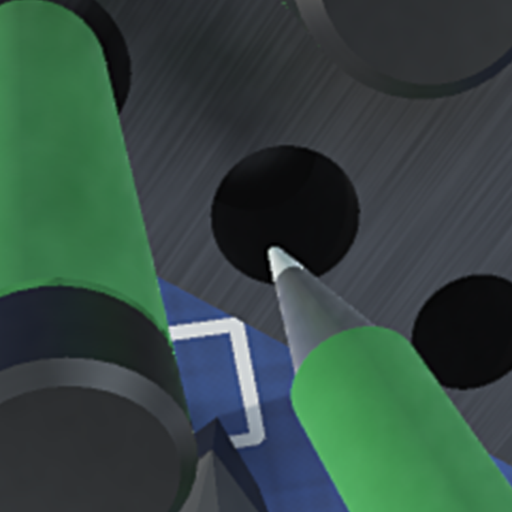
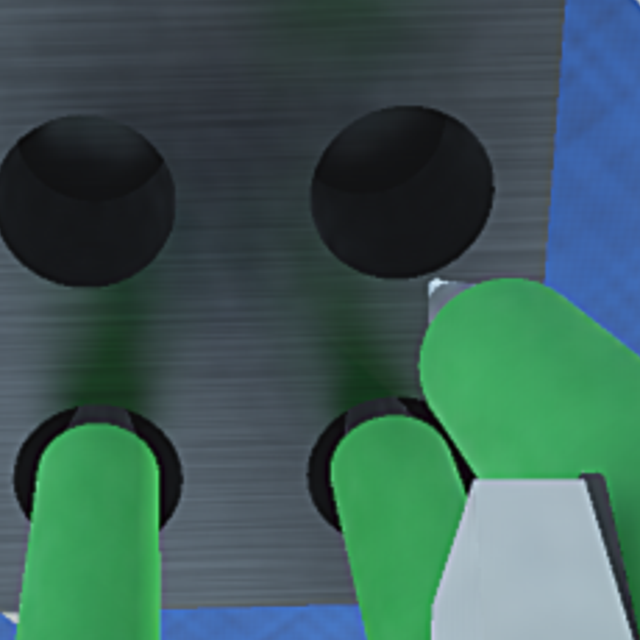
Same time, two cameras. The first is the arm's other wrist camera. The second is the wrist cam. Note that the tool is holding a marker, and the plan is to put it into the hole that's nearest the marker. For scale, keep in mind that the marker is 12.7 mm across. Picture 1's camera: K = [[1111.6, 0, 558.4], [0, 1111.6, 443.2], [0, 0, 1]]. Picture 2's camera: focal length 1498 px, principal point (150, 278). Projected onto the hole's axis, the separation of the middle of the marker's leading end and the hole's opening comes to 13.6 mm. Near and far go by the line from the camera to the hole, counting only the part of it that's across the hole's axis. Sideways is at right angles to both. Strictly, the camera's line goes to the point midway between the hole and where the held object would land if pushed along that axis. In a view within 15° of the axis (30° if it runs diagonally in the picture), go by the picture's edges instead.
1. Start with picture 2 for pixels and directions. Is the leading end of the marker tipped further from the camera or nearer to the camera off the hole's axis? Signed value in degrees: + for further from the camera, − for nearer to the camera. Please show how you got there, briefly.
If it were straight, the marker would be seen about 25° from end-on
It's seen about 17° from end-on
Its back end leans 25 - 17 = 8° nearer to the camera, so its leading end points further from the camera
So: 8
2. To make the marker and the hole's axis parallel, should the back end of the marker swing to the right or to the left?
Left
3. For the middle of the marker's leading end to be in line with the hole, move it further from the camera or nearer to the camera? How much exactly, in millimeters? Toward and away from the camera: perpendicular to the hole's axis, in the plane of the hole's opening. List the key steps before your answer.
Picture 2: leading end at (435, 286), hole at (402, 194)
Picture 1: leading end at (274, 252), hole at (287, 217)
Let g be the gap along the axis, d the offset away from picture 2's camera, and s the offset to the right in picture 2
s ≈ -0.8 mm
In picture 2 it looks 8.8 mm out along the axis: 0.37 g + 0.93 d + 0.01 s = 8.8
In picture 1 it looks 2.7 mm out along the axis: 0.4 g - 0.52 d + 0.75 s = 2.7
Solving: g = 13.6 mm, d = 4.1 mm
So: Nearer, 4.1 mm
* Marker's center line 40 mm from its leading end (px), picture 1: (417, 480)
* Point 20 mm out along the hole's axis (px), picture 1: (322, 287)
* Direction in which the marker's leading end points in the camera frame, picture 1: [-0.47, -0.61, 0.64]
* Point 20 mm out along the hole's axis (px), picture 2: (438, 272)
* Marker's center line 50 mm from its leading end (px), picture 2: (614, 480)
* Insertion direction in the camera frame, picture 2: [0.00, -0.38, 0.92]
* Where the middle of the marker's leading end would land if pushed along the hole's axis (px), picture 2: (411, 233)
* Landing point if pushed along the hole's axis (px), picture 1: (254, 207)
